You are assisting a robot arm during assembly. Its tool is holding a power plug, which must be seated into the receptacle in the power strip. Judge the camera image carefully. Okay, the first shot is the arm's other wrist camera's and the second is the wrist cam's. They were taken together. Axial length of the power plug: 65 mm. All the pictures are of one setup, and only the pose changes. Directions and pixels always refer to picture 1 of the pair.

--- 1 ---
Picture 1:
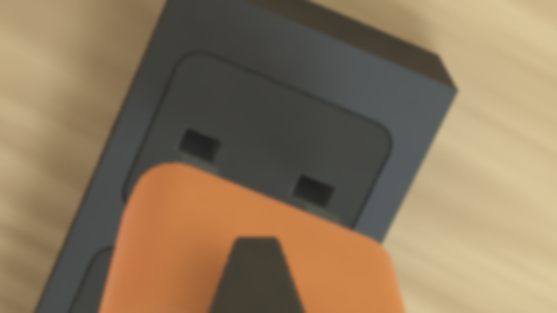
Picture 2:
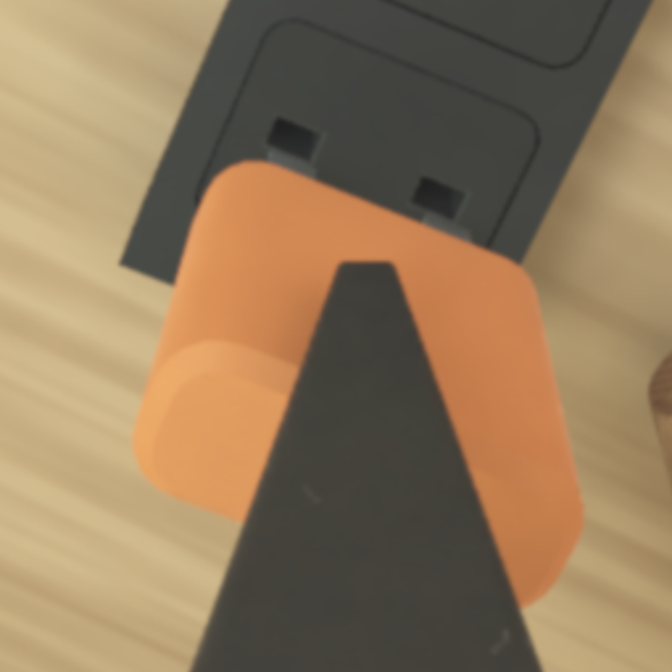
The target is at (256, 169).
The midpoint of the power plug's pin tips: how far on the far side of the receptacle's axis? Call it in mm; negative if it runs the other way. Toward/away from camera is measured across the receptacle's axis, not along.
0.1
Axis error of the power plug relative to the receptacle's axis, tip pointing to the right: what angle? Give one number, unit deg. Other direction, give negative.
0.0
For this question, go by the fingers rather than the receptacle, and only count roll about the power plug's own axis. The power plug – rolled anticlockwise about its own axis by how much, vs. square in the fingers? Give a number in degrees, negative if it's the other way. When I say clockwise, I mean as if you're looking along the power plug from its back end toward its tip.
-23.4

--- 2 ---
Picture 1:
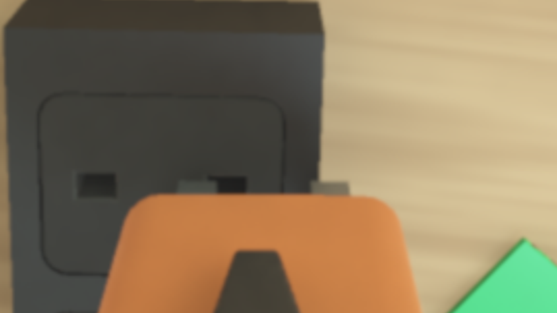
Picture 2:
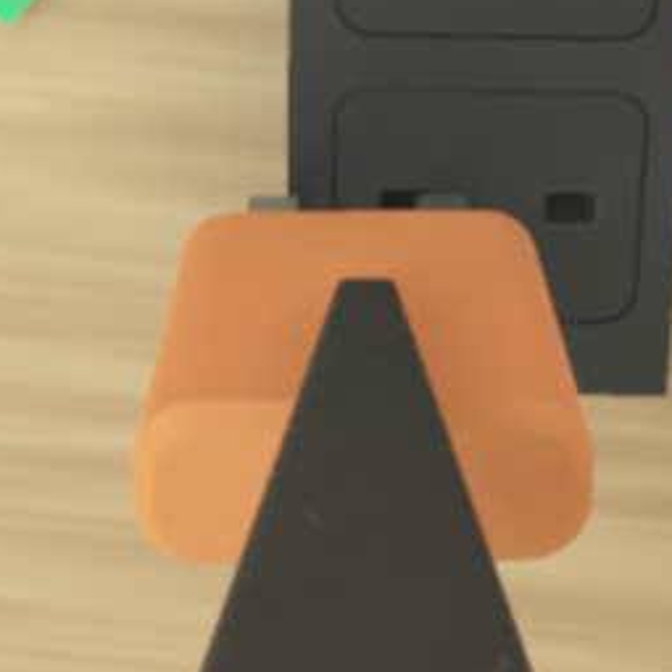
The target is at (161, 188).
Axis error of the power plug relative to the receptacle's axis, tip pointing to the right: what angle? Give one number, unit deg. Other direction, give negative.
0.4
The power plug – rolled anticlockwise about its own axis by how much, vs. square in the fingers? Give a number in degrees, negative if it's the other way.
0.0
